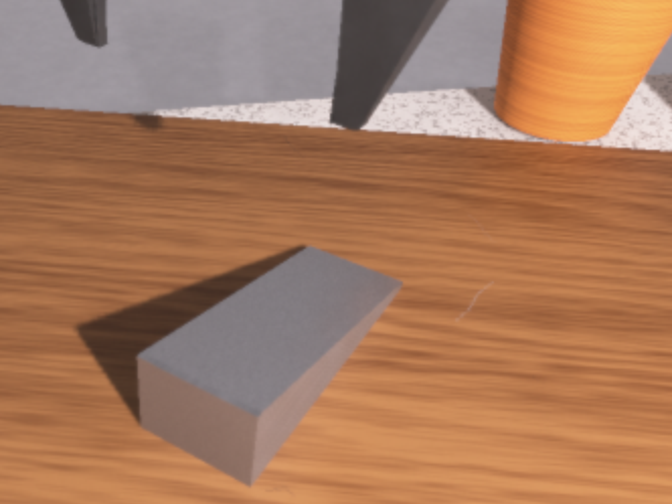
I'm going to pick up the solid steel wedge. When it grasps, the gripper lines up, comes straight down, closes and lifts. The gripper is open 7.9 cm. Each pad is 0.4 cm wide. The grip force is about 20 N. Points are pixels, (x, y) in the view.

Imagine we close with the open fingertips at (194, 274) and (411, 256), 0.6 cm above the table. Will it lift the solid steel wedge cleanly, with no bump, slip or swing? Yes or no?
No
